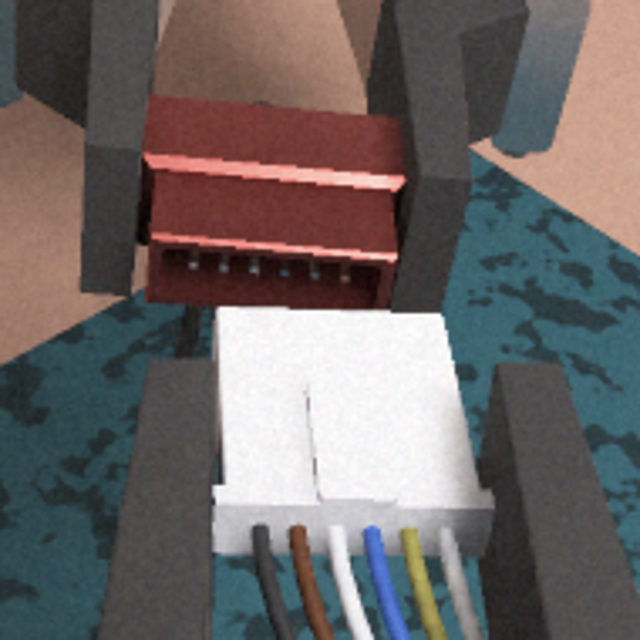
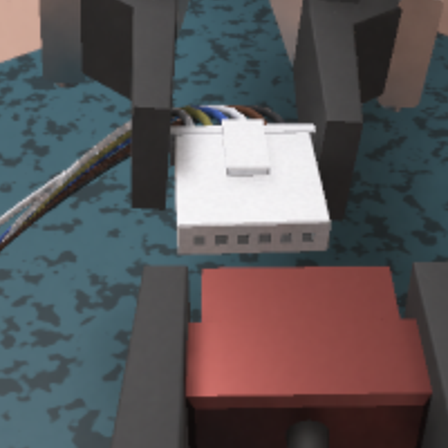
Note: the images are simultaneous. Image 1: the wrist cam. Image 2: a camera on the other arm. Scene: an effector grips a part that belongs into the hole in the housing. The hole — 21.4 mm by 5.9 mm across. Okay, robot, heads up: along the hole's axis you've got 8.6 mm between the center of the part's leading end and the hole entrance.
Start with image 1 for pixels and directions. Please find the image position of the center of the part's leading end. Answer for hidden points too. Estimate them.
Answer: (326, 330)
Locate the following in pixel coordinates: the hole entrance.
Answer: (269, 281)
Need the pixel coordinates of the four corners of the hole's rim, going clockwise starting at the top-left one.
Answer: (162, 247), (383, 267), (373, 314), (158, 295)
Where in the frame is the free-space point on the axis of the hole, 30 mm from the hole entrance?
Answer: (271, 509)
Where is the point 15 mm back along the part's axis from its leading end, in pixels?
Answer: (342, 447)
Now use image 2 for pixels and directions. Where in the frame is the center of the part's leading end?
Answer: (253, 239)
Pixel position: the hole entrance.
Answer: (294, 289)
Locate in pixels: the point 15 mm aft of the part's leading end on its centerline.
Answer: (245, 175)
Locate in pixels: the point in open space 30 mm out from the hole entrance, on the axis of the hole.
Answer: (282, 157)
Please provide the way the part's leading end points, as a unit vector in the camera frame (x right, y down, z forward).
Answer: [0.07, 0.65, -0.76]
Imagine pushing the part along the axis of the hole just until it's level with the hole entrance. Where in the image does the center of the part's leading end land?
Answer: (255, 281)
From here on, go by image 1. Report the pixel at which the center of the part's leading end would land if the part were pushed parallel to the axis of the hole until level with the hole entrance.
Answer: (323, 273)
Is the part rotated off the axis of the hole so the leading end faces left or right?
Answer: left
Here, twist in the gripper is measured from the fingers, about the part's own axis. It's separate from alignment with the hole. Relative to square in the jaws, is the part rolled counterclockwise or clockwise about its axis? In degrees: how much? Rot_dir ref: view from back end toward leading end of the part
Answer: 4 degrees clockwise
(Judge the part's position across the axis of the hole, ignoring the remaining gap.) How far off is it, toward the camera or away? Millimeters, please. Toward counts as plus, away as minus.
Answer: +0.7 mm
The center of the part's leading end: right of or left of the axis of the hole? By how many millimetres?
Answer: 5.3 mm right
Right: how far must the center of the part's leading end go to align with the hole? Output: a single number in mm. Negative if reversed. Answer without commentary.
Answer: -5.3
